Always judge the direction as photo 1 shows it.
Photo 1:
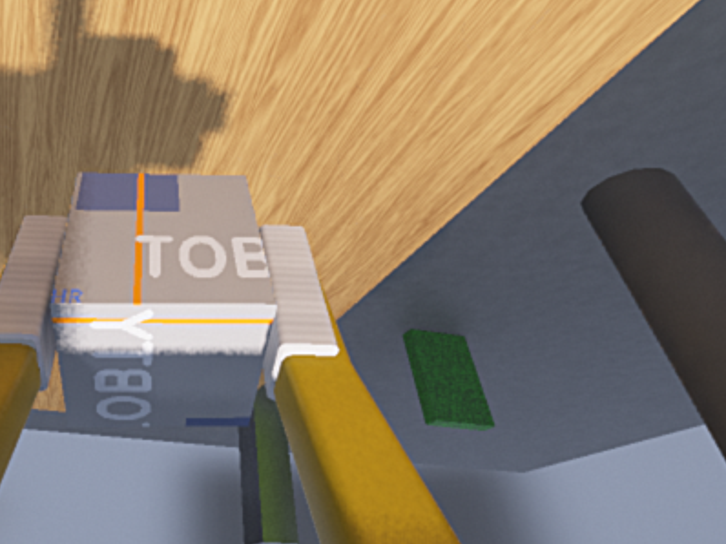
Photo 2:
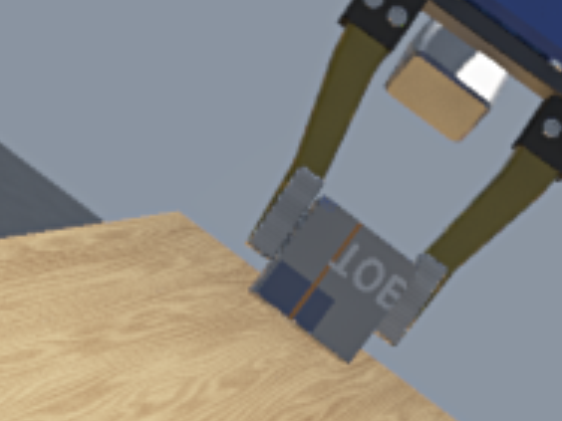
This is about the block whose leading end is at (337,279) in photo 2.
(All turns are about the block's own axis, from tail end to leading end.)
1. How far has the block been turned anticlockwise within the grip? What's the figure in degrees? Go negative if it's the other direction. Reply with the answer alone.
2.5
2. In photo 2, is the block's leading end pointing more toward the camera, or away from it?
toward
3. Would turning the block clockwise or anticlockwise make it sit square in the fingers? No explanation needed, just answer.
clockwise
